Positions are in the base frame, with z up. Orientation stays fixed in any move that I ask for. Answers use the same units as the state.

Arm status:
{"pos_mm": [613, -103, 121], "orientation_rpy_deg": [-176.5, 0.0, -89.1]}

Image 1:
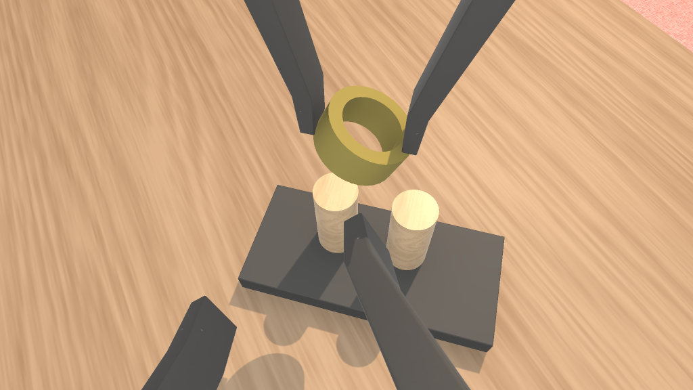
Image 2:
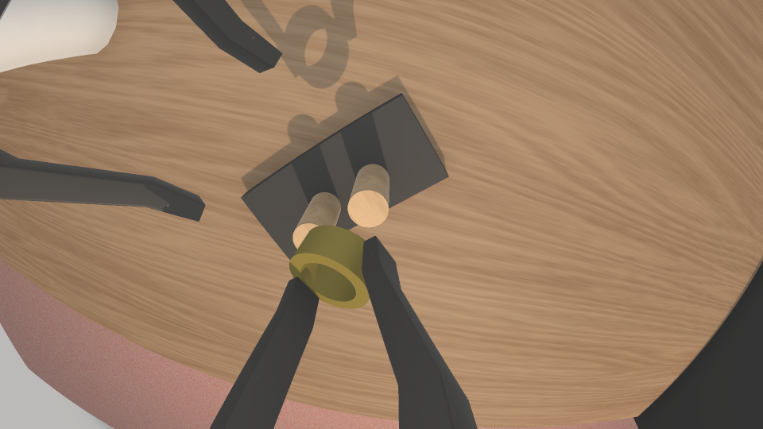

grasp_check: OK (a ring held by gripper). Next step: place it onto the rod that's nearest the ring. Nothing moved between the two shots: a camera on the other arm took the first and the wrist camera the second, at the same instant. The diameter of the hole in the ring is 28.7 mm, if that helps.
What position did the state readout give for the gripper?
[613, -103, 121]

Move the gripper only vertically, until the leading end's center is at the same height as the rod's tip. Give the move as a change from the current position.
[0, 0, -43]

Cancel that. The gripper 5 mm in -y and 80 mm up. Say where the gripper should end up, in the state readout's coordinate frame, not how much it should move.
[613, -108, 201]
